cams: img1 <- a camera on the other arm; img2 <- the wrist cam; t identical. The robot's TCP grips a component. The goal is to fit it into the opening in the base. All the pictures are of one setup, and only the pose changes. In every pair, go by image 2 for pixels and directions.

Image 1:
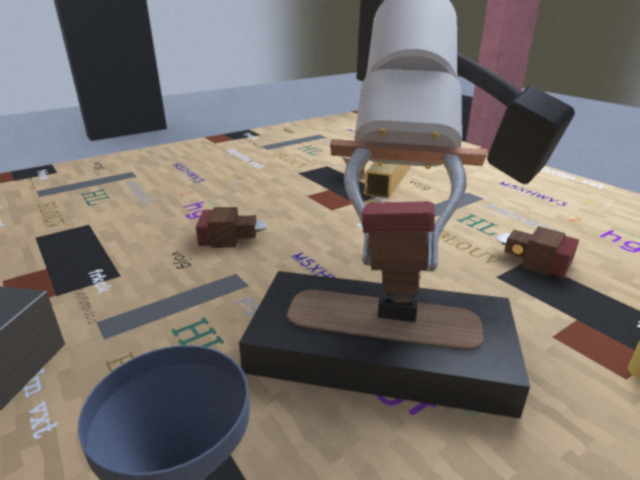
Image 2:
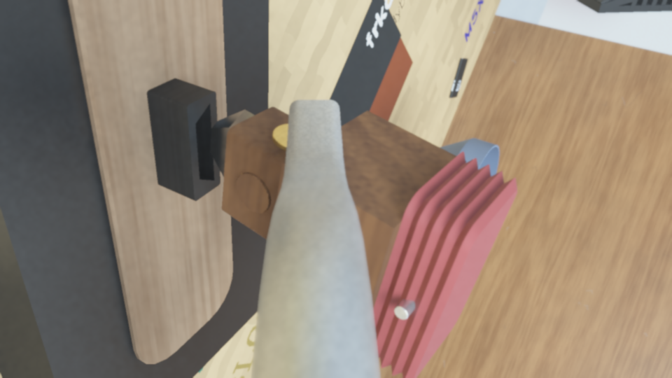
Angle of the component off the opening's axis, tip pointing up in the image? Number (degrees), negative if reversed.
8.7
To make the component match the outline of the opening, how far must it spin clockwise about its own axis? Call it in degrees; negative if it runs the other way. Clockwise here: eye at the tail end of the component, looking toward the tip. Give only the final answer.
-0.3
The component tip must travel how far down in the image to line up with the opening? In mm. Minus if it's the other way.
2.6
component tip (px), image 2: (214, 138)
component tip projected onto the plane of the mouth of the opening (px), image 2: (208, 136)
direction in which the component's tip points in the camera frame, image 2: [-0.80, -0.47, 0.37]

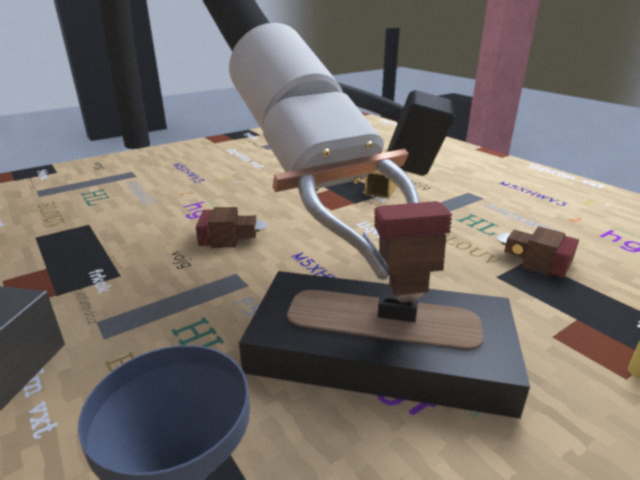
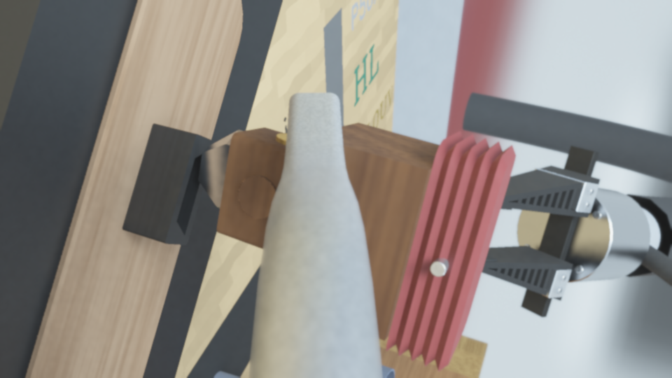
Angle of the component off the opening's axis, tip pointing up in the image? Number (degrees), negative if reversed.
2.8
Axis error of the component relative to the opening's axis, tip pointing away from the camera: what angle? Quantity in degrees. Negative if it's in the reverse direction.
1.2
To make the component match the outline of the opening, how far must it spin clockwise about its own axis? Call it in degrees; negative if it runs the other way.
18.6
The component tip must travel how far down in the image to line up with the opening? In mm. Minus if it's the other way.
5.9
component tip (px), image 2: (202, 166)
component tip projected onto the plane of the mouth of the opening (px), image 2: (198, 164)
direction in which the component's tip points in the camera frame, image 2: [-0.90, -0.29, 0.32]

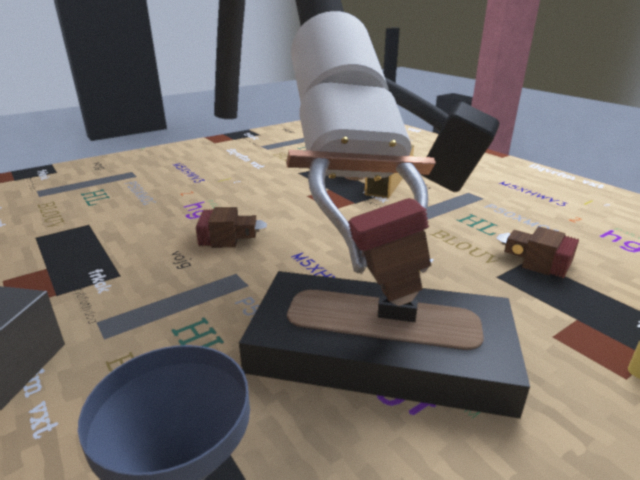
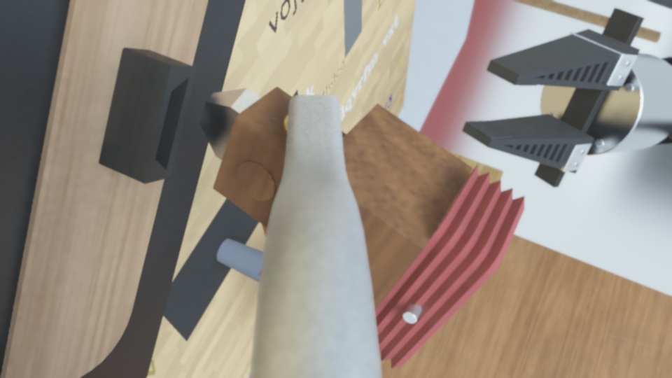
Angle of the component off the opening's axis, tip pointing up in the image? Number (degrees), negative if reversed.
13.3
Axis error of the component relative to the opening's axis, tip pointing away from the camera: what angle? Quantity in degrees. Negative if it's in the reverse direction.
-6.6
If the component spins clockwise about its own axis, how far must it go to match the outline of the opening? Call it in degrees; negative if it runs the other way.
25.4
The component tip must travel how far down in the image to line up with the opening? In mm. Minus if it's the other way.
5.3
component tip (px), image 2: (205, 110)
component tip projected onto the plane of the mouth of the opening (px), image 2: (190, 104)
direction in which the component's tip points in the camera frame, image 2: [-0.81, -0.57, 0.12]

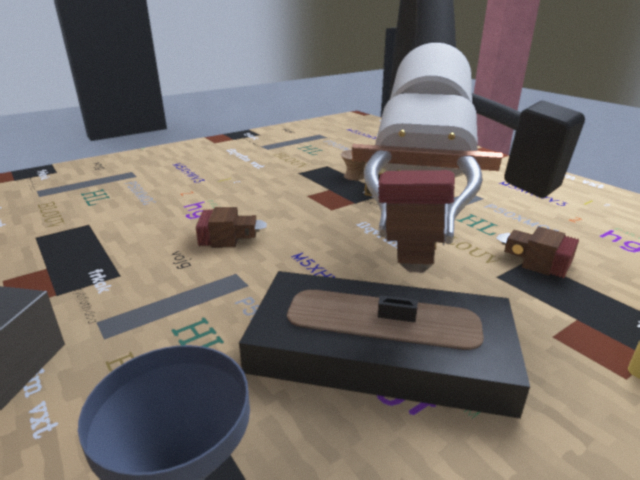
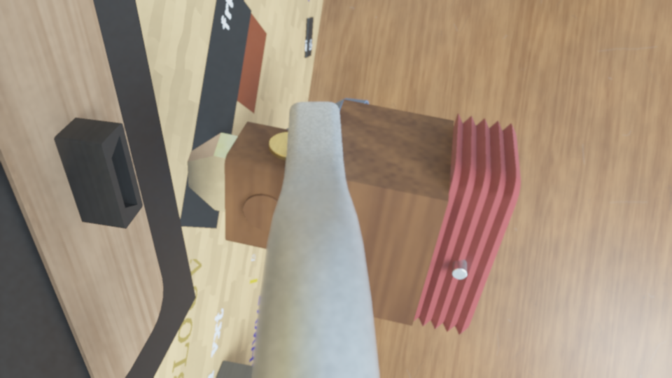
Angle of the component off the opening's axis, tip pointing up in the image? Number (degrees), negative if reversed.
3.9
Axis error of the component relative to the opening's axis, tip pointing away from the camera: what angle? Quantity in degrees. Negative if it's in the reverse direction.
-4.1
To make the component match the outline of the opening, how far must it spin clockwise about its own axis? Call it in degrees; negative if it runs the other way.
-1.1
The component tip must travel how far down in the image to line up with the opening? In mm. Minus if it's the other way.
3.2
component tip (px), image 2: (189, 171)
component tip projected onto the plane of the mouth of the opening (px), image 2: (101, 159)
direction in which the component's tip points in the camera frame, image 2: [-0.98, -0.20, 0.09]

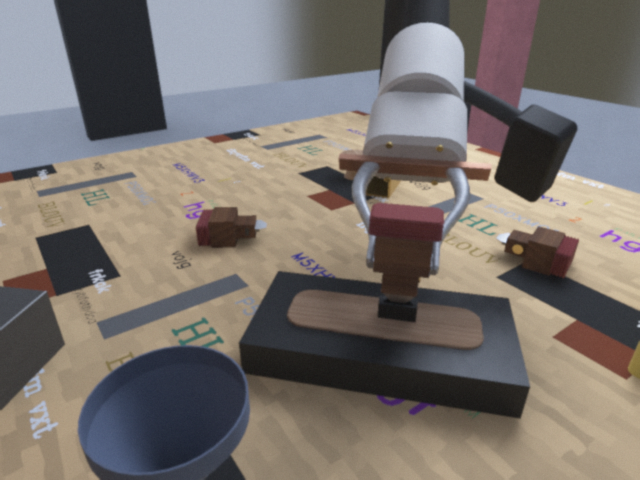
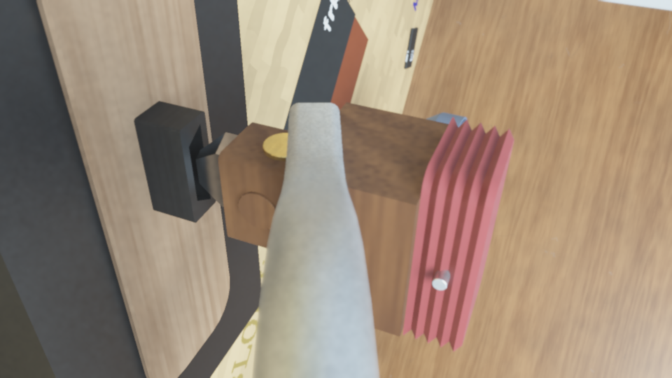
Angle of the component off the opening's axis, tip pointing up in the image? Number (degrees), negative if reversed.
0.0
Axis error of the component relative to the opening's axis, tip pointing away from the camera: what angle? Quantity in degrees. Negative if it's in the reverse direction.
0.0
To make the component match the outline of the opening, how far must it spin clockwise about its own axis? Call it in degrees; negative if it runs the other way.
0.0
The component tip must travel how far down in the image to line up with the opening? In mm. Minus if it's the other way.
0.0
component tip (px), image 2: (200, 169)
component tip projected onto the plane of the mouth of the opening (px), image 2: (199, 168)
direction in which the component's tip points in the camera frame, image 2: [-0.92, -0.24, 0.30]
